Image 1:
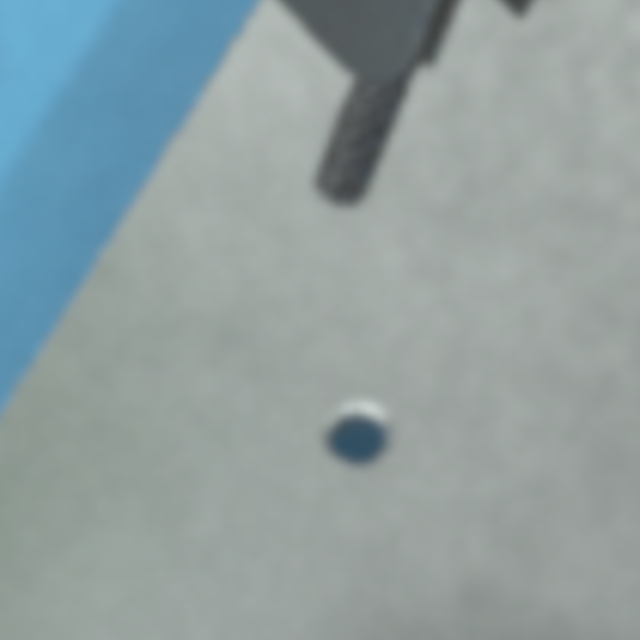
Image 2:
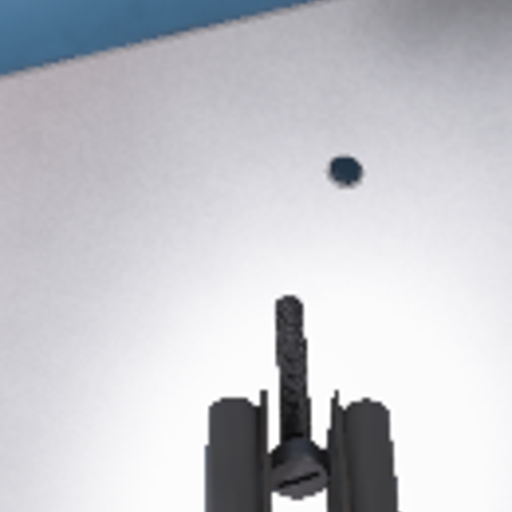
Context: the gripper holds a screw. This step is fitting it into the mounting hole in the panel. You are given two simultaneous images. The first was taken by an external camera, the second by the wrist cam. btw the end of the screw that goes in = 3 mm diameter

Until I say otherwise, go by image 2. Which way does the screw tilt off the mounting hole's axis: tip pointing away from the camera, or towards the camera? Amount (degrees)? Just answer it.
Towards, 2.2 degrees
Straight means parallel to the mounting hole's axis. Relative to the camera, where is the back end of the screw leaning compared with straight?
Away from the camera
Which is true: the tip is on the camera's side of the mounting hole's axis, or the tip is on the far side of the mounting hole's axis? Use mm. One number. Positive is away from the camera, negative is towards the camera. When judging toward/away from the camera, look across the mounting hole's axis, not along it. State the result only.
-0.1
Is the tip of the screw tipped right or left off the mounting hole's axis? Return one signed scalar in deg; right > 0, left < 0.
-15.4
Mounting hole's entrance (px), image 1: (357,434)
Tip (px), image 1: (340,186)
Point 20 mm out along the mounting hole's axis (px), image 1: (353,243)
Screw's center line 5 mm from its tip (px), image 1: (363,128)
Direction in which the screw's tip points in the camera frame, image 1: [-0.26, 0.62, 0.74]
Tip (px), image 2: (289,305)
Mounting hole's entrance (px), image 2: (344,172)
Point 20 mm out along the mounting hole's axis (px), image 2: (307,275)
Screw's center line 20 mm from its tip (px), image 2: (297,456)
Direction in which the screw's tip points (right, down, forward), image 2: [0.00, -0.75, 0.66]
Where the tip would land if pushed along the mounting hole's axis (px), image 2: (339,169)
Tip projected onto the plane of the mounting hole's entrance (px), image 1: (346,437)
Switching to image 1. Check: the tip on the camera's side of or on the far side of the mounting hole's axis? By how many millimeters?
Camera's side, 0.2 mm
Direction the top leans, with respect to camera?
Away from the camera.
